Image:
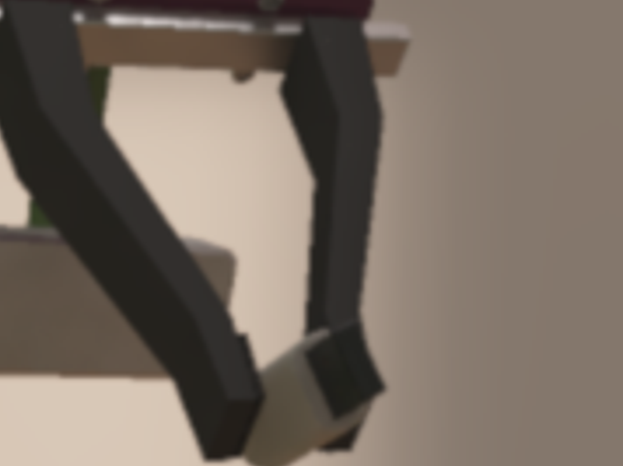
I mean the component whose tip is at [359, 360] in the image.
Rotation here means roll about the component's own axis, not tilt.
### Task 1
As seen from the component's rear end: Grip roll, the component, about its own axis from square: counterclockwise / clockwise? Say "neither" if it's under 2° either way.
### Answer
Clockwise
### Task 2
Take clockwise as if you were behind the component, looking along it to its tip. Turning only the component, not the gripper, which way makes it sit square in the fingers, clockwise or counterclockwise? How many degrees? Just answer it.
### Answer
Counterclockwise, 22°
